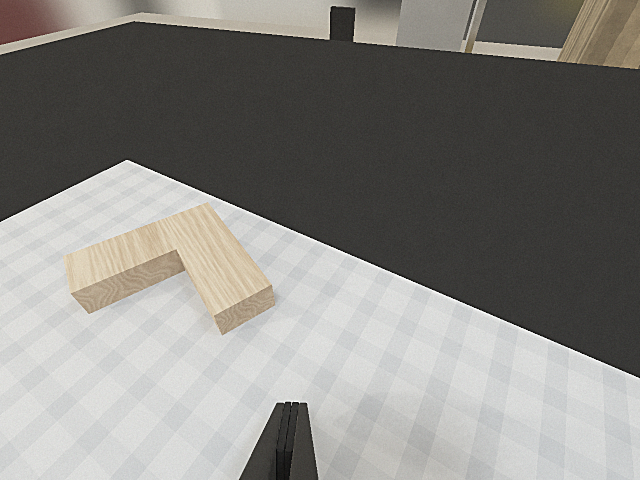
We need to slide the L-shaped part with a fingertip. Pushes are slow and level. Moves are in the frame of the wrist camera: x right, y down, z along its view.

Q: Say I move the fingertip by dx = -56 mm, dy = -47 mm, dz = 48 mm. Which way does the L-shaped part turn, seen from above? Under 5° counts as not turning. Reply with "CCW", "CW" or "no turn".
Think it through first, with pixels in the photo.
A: The push goes from (291, 415) to (193, 273).
In the photo, it goes mostly up.
The center of mass is at (181, 261). Projected to the push's height, it's at (178, 256).
The push's line passes through the center of mass.
Pushing up, through the center of mass, slides it with almost no turn.
Answer: no turn
